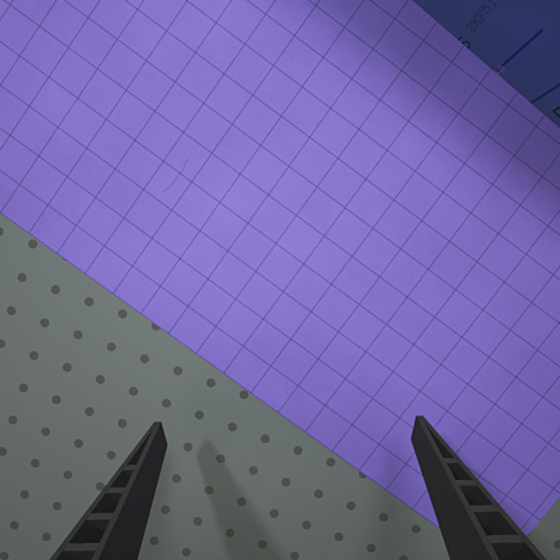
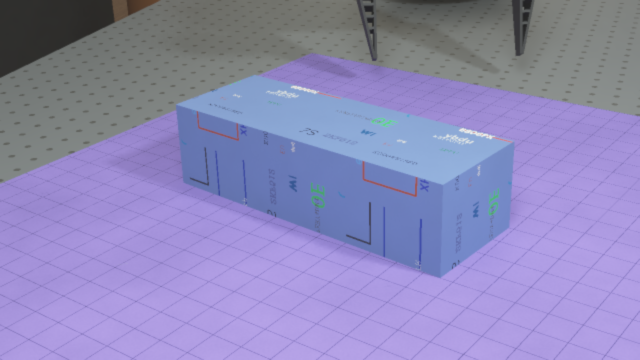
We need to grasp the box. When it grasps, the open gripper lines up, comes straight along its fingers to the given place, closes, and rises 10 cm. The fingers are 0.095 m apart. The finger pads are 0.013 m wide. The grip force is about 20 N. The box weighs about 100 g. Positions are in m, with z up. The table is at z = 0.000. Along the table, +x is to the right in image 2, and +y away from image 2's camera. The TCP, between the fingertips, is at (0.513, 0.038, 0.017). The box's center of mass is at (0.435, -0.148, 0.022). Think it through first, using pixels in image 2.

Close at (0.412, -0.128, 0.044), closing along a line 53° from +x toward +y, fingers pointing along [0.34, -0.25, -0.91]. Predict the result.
Open fingertips: (223, 138) and (342, 82)
Their height above the table: 0.044 m
Way in: clear.
The fingers overlap it by 0.003 m from their tips.
Width at the pads: 0.058 m
Once gripped, the pads press on it about 5° from head-on.
Weight: about 100 g
Center of mass: (335, 163)
The pads can hold that.
Answer: It's held firmly, and lifts cleanly.
